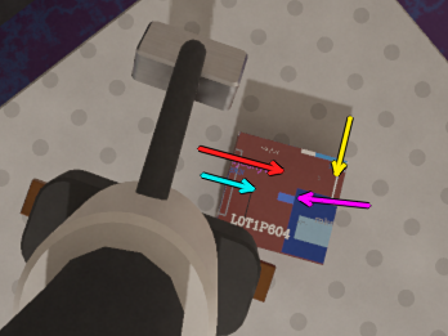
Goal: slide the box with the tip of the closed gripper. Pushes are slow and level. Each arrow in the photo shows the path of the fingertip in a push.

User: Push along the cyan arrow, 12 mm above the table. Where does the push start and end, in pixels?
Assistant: From [202, 175] to [252, 188]

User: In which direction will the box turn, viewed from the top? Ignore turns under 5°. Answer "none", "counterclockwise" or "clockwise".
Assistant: none
